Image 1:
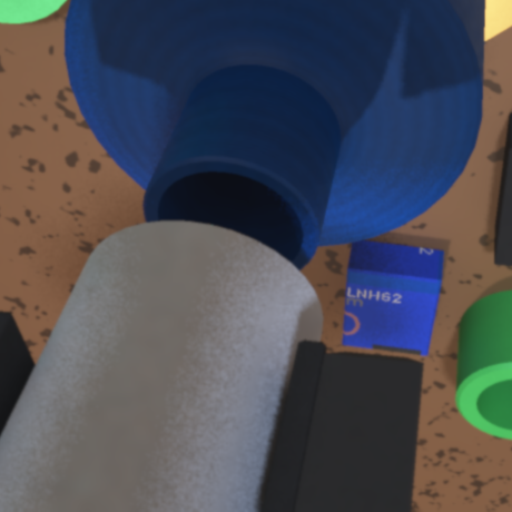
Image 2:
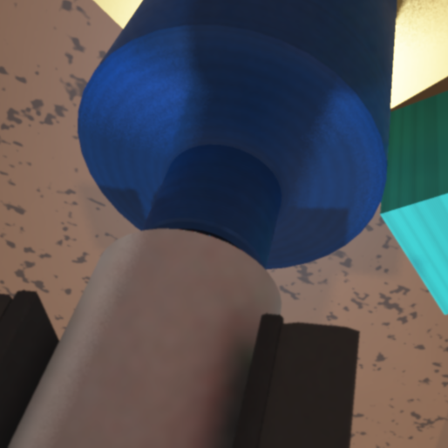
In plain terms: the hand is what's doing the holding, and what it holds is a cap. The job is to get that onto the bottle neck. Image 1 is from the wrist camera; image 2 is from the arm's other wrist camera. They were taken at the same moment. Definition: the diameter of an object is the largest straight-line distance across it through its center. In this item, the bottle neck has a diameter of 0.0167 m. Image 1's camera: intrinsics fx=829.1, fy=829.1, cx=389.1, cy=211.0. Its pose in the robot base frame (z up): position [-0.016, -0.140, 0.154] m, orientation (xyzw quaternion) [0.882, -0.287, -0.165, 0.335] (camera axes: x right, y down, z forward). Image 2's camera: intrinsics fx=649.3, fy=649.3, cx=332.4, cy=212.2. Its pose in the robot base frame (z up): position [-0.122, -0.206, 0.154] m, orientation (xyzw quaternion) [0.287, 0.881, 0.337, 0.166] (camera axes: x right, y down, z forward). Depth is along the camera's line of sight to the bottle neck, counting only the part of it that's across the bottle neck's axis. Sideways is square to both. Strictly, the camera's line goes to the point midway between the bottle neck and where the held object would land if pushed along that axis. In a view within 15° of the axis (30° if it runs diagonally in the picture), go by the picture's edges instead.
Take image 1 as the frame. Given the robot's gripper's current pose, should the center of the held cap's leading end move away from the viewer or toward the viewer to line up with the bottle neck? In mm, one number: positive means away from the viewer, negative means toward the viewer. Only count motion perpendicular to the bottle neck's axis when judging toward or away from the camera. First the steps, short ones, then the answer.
Image 1: leading end at [205, 304], bottle neck at [230, 227]
Image 2: leading end at [190, 292], bottle neck at [199, 266]
Let g be the gap along the axis, d the offset away from image 1's camera, and s the offset to the right in image 1
s ≈ 0.1 mm
In image 1 it looks 7.3 mm out along the axis: 0.74 g + 0.68 d = 7.3
In image 2 it looks 3.2 mm out along the axis: 0.78 g - 0.62 d - 0.01 s = 3.2
Solving: g = 6.8 mm, d = 3.4 mm
So: -3.4
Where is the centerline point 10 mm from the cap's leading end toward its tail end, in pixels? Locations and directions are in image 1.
[173, 398]
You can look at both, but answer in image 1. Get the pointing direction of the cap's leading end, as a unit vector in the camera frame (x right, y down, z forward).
[0.10, -0.69, 0.72]
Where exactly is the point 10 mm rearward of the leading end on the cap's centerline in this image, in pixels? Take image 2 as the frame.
[165, 366]
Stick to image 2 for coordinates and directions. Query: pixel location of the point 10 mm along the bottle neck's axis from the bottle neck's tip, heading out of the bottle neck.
[178, 330]
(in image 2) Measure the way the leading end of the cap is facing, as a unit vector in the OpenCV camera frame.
[0.10, -0.69, 0.72]
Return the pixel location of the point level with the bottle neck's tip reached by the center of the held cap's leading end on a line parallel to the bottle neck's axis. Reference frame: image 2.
[204, 249]
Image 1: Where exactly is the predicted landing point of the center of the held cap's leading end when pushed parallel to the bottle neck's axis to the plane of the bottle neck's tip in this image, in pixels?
[223, 250]
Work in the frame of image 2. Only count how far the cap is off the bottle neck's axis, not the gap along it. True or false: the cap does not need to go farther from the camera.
False
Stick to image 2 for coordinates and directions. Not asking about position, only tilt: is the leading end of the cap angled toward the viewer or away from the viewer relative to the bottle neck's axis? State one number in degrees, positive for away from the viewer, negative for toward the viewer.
0
